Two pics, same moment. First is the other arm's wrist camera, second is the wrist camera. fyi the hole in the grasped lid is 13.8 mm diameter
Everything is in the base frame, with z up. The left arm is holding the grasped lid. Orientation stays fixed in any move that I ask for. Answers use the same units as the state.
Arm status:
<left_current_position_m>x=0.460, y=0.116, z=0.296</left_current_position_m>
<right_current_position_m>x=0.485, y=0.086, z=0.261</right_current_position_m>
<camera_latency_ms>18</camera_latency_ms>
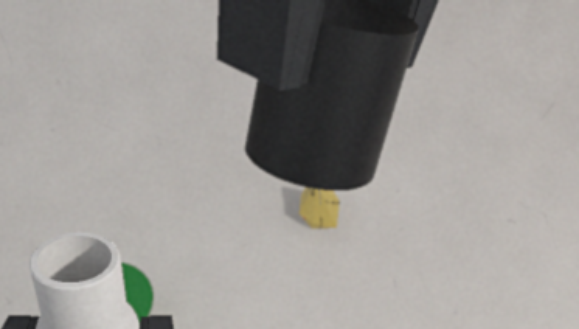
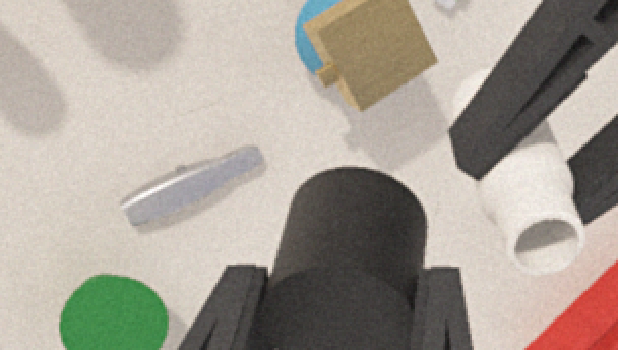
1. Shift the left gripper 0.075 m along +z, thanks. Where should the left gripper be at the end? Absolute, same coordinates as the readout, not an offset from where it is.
x=0.460, y=0.116, z=0.371
